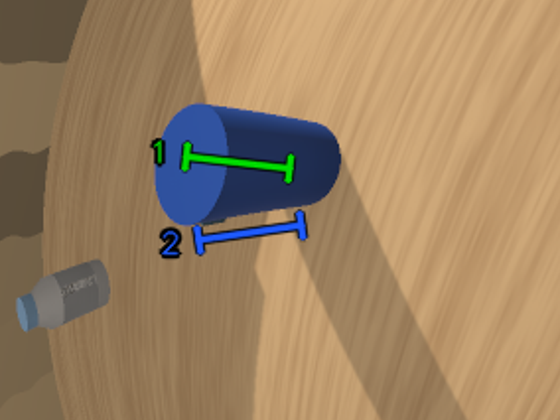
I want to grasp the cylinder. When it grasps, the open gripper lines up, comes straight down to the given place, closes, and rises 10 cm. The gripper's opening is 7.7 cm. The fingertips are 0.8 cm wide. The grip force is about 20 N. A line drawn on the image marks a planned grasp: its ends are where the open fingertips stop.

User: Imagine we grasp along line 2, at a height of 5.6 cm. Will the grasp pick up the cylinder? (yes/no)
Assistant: no
